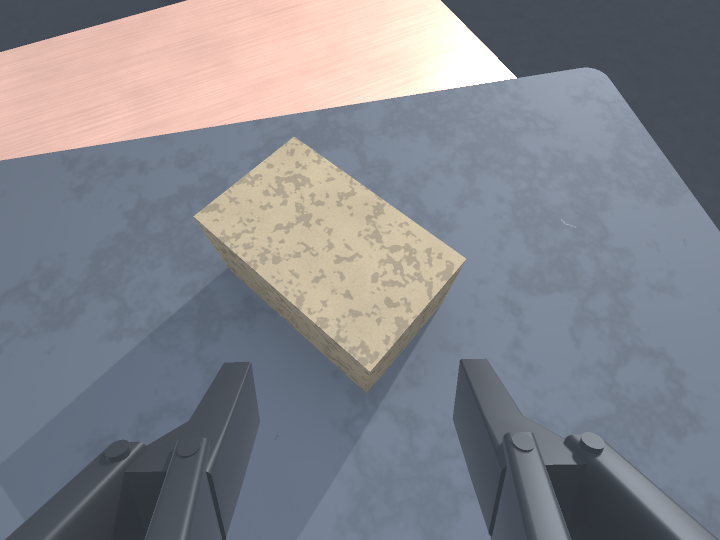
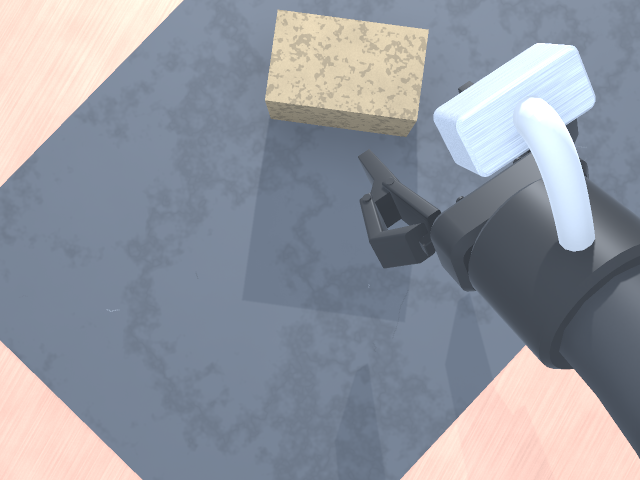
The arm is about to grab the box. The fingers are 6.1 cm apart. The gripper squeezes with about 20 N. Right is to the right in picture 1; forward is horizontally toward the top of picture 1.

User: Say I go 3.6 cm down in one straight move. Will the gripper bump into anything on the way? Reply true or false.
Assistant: false
